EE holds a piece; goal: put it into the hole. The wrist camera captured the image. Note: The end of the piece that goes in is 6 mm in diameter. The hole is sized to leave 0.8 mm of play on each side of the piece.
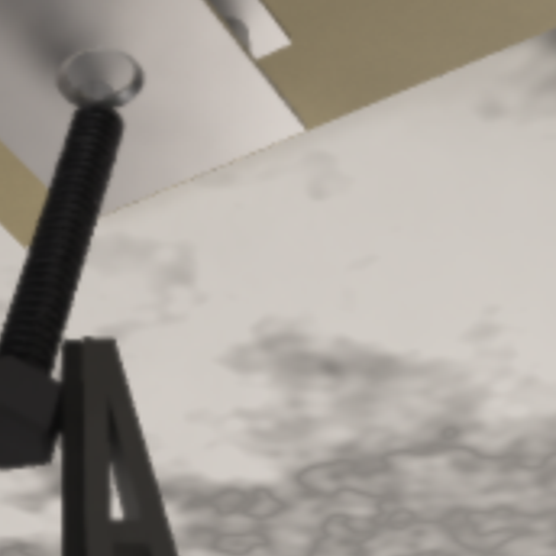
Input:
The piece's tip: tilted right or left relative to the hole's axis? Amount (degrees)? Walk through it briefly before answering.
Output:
Tip at [99, 121]
30 mm back along its center line: [33, 329]
If it were straight, that would be at [105, 341]
The difference has a component of 71.5 px left
At about 10.42 px/mm, that's 71.5 / 10.42 = 6.9 mm
Its back end leans asin(6.9 / 30) = 13° that way, so its tip points right
So: 13° right
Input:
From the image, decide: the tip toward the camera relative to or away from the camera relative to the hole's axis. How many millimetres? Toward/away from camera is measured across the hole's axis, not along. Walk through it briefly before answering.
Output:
Tip at [99, 121], hole at [100, 79]
Gap along the axis ≈ 1.7 mm
Pushed straight in, it lands at [98, 110]
Its miss has a component of 30.5 px away from the camera
Scale that way ≈ 6.51 px/mm
Offset = 30.5 / 6.51 = 4.7 mm
So: 4.7 mm away
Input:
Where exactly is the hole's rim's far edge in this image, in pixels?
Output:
[100, 104]
